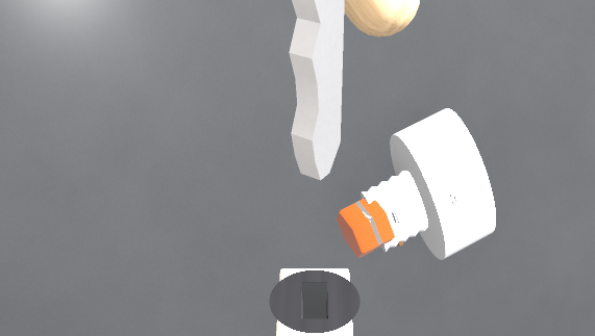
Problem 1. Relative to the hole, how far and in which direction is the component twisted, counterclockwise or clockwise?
It's twisted 33.3° clockwise.
